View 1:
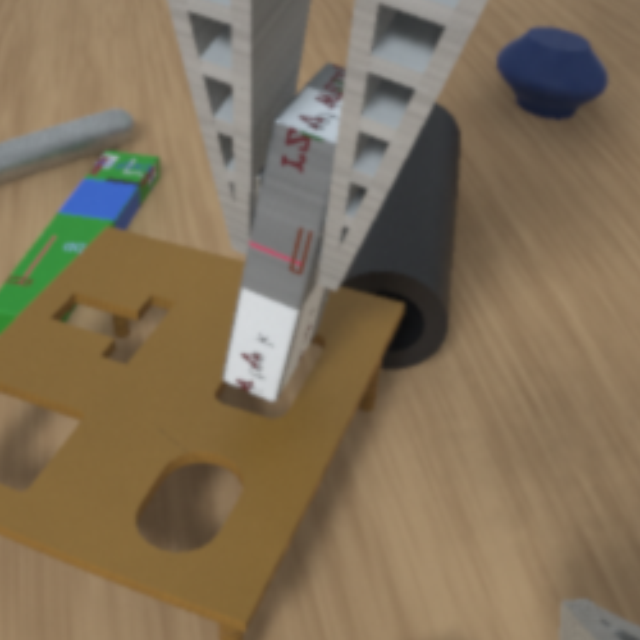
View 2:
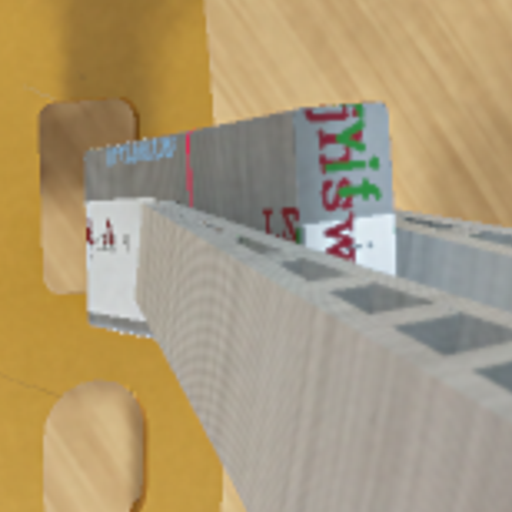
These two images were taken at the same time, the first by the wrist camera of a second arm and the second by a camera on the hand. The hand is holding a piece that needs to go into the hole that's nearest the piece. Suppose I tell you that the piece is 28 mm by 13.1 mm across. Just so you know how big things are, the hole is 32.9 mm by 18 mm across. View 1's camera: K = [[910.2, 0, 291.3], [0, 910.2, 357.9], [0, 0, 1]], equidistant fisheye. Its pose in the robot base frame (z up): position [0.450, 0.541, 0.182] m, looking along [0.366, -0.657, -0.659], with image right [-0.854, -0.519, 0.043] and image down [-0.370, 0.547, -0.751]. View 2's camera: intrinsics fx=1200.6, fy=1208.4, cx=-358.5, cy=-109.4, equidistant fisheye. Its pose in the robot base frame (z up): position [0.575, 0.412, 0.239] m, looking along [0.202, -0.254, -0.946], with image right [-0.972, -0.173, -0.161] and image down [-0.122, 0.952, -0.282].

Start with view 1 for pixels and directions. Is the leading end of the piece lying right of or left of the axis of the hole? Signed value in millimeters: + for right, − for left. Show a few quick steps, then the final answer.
Leading end at (272, 351), hole at (272, 367)
Gap along the axis ≈ 11.5 mm
Pushed straight in, it lands at (270, 388)
Its miss has a component of 0.6 px left
Scale that way ≈ 4.19 px/mm
Offset = 0.6 / 4.19 = 0.1 mm
Final answer: -0.1
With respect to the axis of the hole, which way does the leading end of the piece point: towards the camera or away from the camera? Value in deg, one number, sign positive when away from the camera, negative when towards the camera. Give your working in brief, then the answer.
If it were straight, the piece would be seen about 49° from end-on
It's seen about 45° from end-on
Its rear end leans 49 - 45 = 4° towards the camera, so its leading end points away from the camera
Final answer: 4
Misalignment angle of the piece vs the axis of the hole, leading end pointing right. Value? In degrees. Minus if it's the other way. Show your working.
Leading end at (272, 351)
50 mm back along its center line: (316, 171)
If it were straight, that would be at (280, 157)
The difference has a component of 37.1 px right
At about 5.19 px/mm, that's 37.1 / 5.19 = 7.1 mm
Its rear end leans asin(7.1 / 50) = 8° that way, so its leading end points left
Final answer: -8
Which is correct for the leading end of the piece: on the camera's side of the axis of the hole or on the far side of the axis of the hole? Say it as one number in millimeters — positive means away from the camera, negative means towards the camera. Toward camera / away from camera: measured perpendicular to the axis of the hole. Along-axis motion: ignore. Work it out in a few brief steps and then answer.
View 1: leading end at (272, 351), hole at (272, 367)
View 2: leading end at (123, 235), hole at (92, 195)
Let g be the gap along the axis, d the offset away from view 1's camera, and s the offset to the right in view 1
s ≈ -0.1 mm
In view 1 it looks 3.5 mm out along the axis: 0.75 g + 0.67 d = 3.5
In view 2 it looks 7.3 mm across the axis (down is positive): -0.97 d - 0.24 s = 7.3
Solving: g = 11.4 mm, d = -7.5 mm
Final answer: -7.5
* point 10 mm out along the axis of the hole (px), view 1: (273, 335)
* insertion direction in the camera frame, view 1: [-0.04, 0.75, 0.66]
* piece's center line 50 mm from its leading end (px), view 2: (278, 234)
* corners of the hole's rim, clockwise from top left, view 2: (36, 101), (137, 95), (146, 288), (43, 296)
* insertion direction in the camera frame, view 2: [0.16, 0.28, 0.95]
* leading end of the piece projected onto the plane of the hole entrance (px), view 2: (108, 236)
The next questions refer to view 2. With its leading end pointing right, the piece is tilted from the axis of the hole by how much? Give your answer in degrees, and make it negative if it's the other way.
-9
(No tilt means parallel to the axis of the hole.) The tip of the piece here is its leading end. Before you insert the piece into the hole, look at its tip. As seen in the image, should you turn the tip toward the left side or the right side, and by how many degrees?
The right side, 9 degrees
